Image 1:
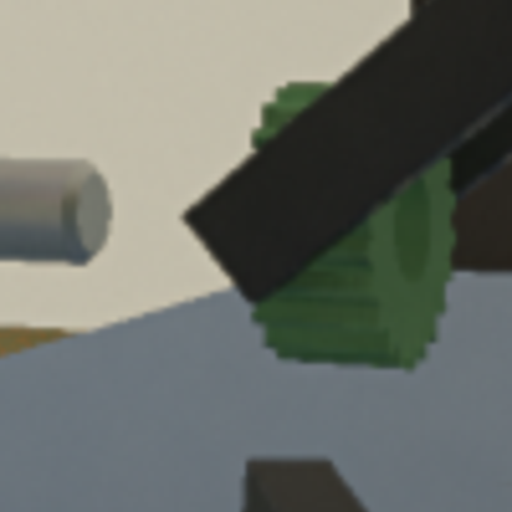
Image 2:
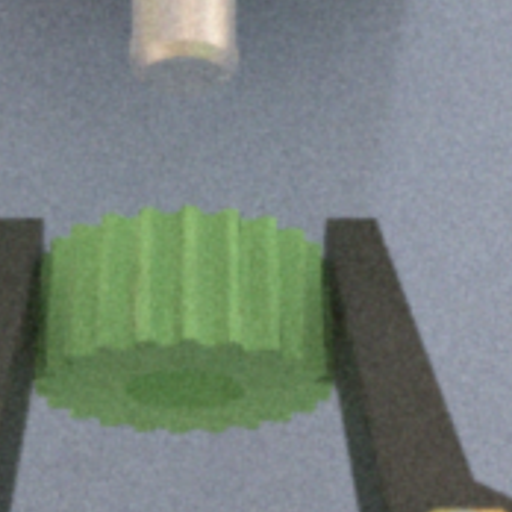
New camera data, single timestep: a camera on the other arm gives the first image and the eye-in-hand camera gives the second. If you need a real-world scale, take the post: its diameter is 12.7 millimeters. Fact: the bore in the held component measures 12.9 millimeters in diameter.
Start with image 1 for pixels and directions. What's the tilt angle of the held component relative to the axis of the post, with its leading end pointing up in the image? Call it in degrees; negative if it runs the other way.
0

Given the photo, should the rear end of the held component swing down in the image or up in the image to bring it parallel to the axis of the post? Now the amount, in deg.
0°

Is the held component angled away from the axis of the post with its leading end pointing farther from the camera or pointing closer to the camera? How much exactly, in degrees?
0°

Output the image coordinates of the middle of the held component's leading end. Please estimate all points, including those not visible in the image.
(290, 221)

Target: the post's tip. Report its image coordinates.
(94, 213)

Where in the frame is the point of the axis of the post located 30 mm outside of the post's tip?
(345, 223)

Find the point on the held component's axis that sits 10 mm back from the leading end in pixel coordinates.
(378, 225)

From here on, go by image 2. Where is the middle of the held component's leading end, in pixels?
(184, 265)

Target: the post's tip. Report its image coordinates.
(183, 76)

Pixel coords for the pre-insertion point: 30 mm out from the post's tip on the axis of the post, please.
(183, 320)

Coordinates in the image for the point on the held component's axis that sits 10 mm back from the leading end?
(184, 354)

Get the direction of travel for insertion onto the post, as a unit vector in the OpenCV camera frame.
[0.00, -0.82, 0.57]

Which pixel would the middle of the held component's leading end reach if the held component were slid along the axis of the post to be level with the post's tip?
(184, 76)

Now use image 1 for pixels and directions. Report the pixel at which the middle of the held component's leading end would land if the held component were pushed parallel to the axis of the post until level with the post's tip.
(95, 213)

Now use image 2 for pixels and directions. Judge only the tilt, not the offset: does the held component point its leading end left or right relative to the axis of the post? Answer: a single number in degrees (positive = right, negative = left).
0
